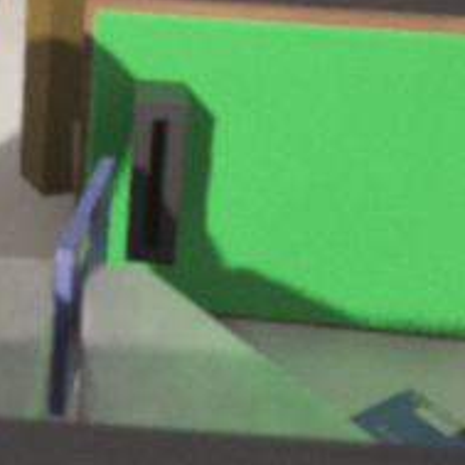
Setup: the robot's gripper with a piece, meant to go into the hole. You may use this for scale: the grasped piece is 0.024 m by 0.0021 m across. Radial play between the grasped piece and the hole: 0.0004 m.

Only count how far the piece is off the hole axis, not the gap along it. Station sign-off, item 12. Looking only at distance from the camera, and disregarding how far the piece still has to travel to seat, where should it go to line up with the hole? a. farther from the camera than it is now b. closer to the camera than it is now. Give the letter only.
b
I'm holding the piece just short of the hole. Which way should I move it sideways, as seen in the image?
Right.
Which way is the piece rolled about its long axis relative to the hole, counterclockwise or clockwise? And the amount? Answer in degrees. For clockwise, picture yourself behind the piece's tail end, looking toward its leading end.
0°
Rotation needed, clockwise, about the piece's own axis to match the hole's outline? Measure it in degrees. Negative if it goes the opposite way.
0
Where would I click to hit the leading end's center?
x=104, y=224
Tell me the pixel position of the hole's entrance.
x=155, y=185
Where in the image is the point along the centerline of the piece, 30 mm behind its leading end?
x=63, y=327
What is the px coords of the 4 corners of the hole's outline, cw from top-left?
x=152, y=118, x=169, y=120, x=158, y=250, x=142, y=248
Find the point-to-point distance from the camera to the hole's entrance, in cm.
14.2 cm
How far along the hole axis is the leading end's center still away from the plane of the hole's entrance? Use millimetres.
10.0 mm
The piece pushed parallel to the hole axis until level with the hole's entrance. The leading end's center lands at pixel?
x=107, y=199
